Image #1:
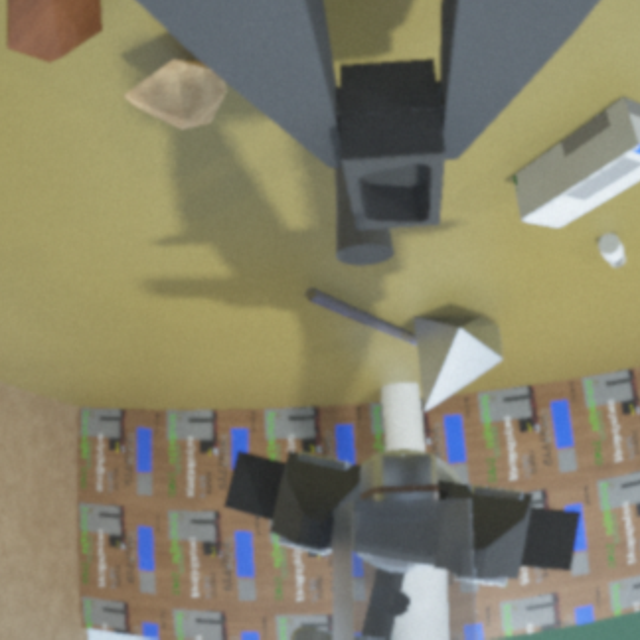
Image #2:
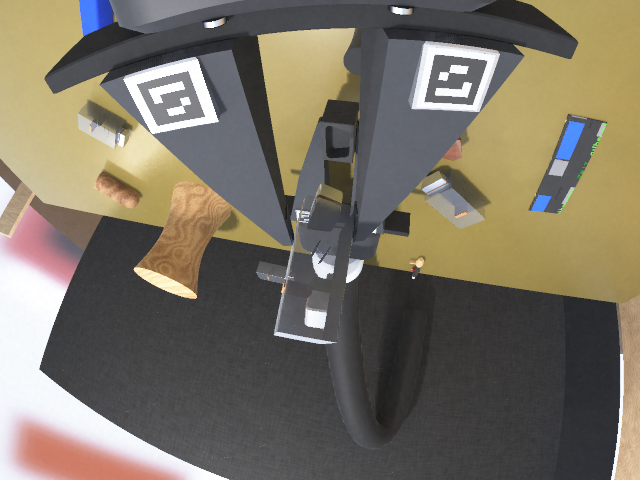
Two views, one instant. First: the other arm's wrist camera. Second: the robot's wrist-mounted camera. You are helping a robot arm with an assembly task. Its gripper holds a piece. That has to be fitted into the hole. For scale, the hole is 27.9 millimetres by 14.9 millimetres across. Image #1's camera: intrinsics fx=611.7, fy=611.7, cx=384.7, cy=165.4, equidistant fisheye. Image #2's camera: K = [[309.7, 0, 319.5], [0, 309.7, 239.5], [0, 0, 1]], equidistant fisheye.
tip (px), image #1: (394, 462)
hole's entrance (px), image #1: (395, 197)
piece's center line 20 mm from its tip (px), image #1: (396, 555)
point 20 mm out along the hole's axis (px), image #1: (401, 286)
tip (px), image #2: (327, 198)
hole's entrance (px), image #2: (337, 143)
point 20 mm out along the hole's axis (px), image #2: (332, 166)
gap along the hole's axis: 5.43 cm
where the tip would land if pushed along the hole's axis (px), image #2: (344, 125)
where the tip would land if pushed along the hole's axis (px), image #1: (381, 227)

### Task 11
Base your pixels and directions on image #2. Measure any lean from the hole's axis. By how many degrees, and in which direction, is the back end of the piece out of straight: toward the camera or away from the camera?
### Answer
6°, away from the camera

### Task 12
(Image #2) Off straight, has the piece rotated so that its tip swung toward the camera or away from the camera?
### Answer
Toward the camera

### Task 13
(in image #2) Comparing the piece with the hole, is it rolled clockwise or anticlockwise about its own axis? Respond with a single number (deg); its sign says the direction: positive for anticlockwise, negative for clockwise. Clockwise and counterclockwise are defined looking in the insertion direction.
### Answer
-14

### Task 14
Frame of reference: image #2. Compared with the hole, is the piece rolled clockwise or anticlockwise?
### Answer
clockwise

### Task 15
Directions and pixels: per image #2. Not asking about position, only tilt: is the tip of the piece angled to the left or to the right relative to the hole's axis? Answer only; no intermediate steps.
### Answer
left

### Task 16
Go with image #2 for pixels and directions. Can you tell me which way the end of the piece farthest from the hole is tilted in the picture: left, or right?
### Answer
Right

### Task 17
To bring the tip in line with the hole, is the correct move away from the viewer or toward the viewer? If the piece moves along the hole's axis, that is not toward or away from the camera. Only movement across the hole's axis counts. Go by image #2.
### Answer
away

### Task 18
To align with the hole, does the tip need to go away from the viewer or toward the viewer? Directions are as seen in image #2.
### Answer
away

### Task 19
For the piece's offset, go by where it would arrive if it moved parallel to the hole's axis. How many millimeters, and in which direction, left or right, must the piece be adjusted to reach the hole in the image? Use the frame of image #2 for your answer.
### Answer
1.3 mm, left
